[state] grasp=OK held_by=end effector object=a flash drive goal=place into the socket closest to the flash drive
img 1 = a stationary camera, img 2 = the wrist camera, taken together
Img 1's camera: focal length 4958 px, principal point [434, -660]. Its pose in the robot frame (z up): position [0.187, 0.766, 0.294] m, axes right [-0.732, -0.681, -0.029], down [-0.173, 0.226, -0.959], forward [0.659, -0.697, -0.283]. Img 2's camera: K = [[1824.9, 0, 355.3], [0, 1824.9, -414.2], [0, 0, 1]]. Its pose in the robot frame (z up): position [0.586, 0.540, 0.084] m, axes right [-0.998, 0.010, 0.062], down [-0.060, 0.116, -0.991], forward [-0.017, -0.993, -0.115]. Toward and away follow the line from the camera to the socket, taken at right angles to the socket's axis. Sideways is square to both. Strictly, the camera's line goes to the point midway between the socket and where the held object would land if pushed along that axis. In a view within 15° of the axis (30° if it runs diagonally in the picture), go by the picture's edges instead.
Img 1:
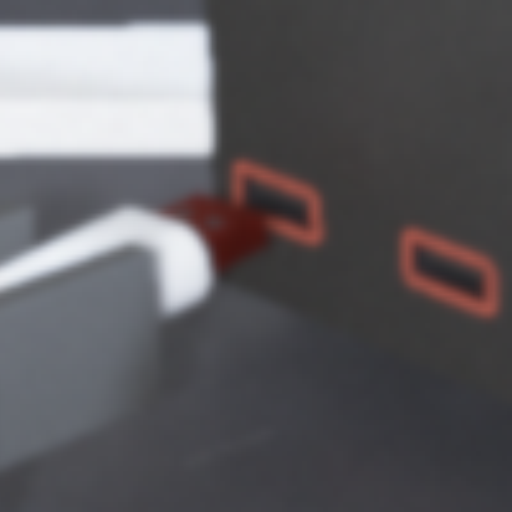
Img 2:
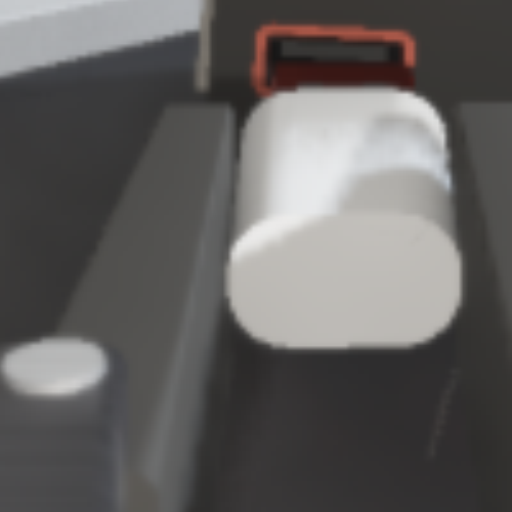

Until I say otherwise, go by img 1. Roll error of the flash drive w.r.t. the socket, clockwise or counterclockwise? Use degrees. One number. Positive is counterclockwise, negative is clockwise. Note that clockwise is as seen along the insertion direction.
4

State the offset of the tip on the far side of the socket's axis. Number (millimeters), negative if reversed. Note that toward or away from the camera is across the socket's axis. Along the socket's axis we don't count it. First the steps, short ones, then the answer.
Img 1: tip at [233, 218], socket at [276, 202]
Img 2: tip at [343, 87], socket at [334, 64]
Let g be the gap along the axis, d the offset away from img 1's camera, and s the offset downward in img 1
s ≈ -0.5 mm
In img 1 it looks 5.5 mm out along the axis: 0.78 g + 0.63 d = 5.5
In img 2 it looks 0.8 mm across the axis (right is positive): -0.85 d + 0.52 s = 0.8
Solving: g = 8.1 mm, d = -1.2 mm
Answer: -1.2

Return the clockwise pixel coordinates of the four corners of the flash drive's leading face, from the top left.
[197, 190], [267, 212], [270, 247], [201, 224]

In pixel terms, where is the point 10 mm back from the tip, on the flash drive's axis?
[174, 247]

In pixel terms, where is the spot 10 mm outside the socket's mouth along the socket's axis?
[218, 231]

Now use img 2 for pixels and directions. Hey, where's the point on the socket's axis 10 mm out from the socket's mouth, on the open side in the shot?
[333, 108]

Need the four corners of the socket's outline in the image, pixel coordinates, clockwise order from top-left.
[265, 32], [405, 40], [402, 95], [262, 87]

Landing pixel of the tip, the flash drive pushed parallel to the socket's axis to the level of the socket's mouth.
[342, 52]

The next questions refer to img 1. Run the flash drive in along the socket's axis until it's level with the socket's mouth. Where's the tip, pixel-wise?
[280, 195]

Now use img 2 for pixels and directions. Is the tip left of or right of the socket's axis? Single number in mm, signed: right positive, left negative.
0.8

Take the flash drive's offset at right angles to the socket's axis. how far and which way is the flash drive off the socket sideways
0.8 mm right
